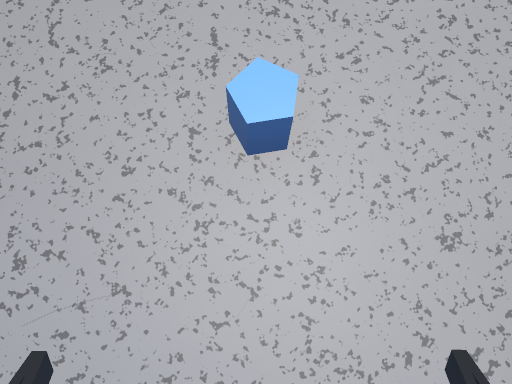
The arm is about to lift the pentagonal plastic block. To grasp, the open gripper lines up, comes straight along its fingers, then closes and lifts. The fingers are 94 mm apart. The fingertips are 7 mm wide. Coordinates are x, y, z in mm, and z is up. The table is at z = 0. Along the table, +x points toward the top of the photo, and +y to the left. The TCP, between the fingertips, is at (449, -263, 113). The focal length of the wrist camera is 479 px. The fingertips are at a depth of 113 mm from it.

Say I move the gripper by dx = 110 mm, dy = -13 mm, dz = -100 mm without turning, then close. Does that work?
Yes.
